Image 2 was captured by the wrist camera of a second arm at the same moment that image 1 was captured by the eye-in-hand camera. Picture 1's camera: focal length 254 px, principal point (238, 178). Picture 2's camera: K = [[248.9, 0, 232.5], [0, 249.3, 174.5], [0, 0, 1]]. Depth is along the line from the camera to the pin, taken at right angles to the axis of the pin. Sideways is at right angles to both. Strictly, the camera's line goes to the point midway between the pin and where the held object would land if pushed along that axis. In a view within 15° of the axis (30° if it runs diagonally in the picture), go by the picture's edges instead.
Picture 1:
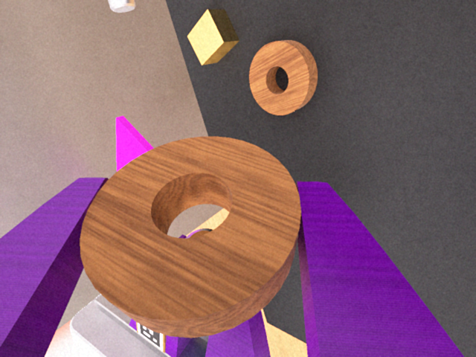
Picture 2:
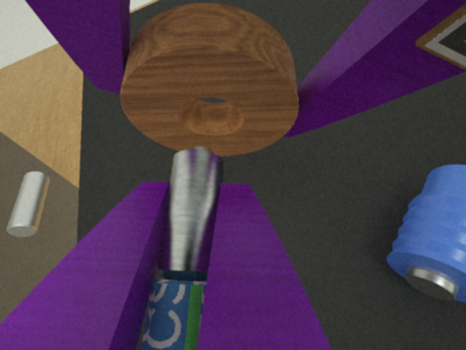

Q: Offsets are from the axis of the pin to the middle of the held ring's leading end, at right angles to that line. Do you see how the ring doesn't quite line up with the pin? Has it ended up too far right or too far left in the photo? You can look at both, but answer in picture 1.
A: It's ended up too far right.
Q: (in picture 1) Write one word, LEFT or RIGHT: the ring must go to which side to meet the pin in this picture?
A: LEFT
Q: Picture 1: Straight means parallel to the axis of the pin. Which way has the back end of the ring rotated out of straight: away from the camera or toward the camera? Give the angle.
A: Away from the camera, 1.8°
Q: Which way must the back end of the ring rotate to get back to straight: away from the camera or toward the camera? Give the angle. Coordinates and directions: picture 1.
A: Toward the camera, 1.8°
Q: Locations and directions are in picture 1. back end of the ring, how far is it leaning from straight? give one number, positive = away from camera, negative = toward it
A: +1.8°
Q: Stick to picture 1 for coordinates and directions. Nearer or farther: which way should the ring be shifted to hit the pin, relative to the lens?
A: Farther
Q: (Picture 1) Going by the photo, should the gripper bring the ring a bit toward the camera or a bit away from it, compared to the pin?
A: A bit away from the camera, 3 mm.
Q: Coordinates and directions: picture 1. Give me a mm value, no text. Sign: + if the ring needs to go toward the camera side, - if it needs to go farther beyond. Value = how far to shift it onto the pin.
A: -3
